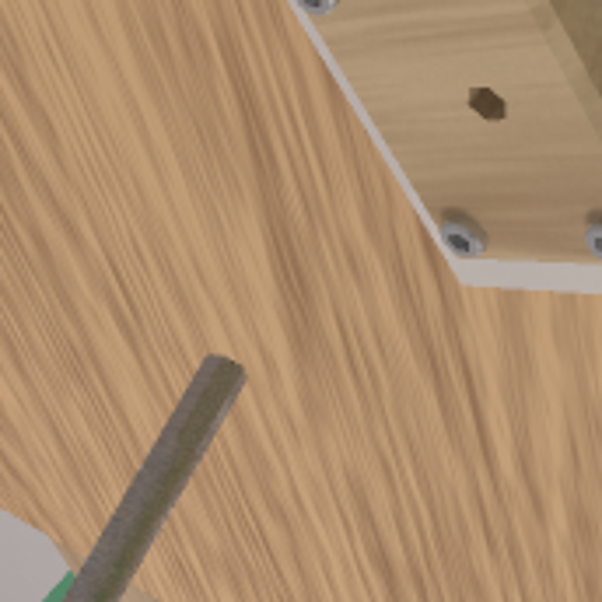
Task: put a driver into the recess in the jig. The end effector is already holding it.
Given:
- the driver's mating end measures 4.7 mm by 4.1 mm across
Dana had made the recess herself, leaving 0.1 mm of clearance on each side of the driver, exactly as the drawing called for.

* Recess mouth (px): (487, 103)
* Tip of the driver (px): (228, 364)
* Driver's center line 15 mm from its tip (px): (154, 491)
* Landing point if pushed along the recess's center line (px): (477, 87)
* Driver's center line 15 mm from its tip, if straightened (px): (131, 472)

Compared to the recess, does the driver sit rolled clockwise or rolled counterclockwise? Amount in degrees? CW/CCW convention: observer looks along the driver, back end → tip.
Hard to tell from this view: somewhere between 25° clockwise and 4° counterclockwise. I'd look again from closer, or from another side.

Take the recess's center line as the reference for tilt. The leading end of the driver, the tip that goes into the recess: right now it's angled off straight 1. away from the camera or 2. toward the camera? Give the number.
2

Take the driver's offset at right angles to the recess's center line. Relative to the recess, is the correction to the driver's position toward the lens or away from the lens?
Away from the lens

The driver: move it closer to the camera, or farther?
Farther

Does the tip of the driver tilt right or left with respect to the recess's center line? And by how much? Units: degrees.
11° left

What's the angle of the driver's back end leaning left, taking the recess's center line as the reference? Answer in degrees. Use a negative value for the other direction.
-11
